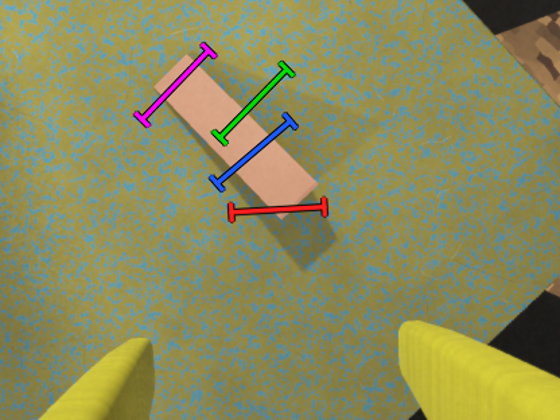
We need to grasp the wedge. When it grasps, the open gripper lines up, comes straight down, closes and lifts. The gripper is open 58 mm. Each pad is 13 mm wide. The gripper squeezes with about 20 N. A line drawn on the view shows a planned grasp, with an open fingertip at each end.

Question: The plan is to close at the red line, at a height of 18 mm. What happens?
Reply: It slips out as the fingers close.
